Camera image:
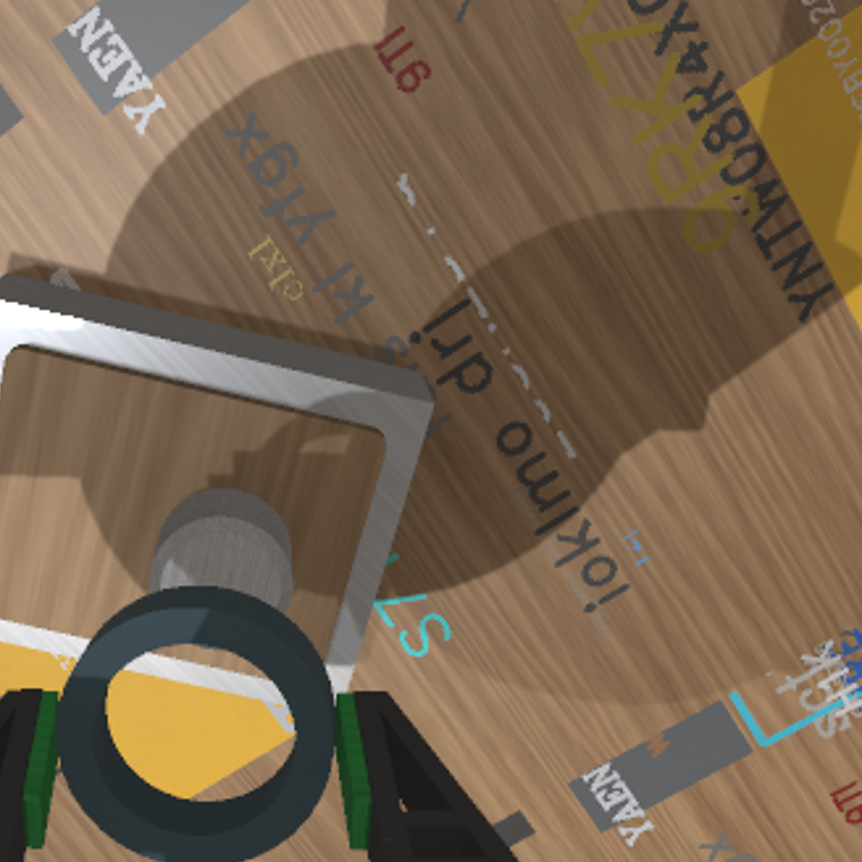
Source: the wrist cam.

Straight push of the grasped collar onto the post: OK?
No. Swing the grasped collar's rear end 4° right and 6° farther from the camera, pivoting on its leading end. Move the grasped collar 1 mm right and 4 mm farther from the camera. Then push it straight on.
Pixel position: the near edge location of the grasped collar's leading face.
(216, 585)
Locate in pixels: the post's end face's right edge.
(280, 595)
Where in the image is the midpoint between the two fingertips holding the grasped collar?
(197, 714)
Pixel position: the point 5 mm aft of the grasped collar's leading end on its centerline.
(197, 727)
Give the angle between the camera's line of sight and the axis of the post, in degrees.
22
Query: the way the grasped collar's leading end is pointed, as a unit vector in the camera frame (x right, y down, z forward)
[0.11, -0.31, 0.94]
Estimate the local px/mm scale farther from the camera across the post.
5.8
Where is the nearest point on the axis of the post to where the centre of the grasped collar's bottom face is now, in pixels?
(205, 744)
